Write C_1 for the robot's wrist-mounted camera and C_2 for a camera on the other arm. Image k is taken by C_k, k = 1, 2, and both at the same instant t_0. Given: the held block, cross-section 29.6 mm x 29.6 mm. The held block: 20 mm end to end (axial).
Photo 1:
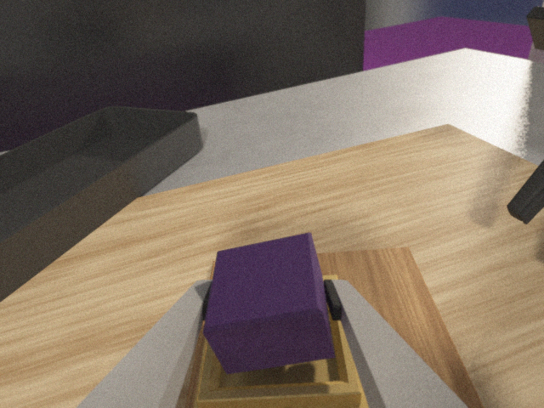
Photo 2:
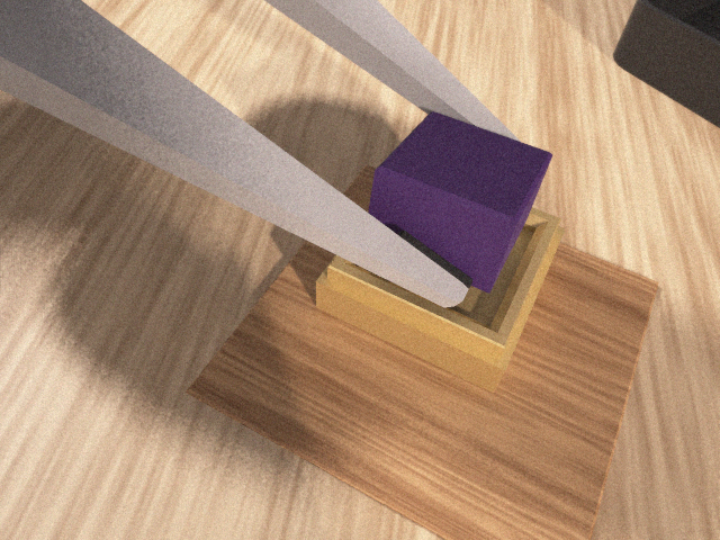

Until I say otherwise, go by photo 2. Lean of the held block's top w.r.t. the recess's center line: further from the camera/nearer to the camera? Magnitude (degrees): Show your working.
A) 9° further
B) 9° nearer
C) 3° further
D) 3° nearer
If it were straight, the held block would be seen about 43° from end-on
It's seen about 52° from end-on
Its top leans 52 - 43 = 9° further from the camera, so its leading end points nearer to the camera
So: A
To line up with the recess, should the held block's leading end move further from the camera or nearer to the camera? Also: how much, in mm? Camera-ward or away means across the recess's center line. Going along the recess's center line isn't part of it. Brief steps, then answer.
Photo 2: leading end at (448, 231), recess at (450, 240)
Photo 1: leading end at (279, 322), recess at (276, 328)
Let g be the gap along the axis, d the offset away from photo 2's camera, and s the offset to the right in photo 2
s ≈ -1.0 mm
In photo 2 it looks 1.9 mm out along the axis: 0.67 g + 0.74 d = 1.9
In photo 1 it looks 1.1 mm across the axis (right is positive): -0.99 d - 0.1 s = 1.1
Solving: g = 4.0 mm, d = -1.0 mm
So: 1.0 mm further
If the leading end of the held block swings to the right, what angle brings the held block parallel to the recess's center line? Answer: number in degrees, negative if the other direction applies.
1
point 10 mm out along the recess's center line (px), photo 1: (273, 306)
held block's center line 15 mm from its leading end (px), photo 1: (266, 288)
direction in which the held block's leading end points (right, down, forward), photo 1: [0.25, 0.80, 0.55]
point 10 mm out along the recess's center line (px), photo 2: (458, 212)
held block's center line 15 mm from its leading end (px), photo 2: (463, 178)
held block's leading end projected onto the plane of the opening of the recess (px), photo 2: (445, 242)
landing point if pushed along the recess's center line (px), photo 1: (280, 330)
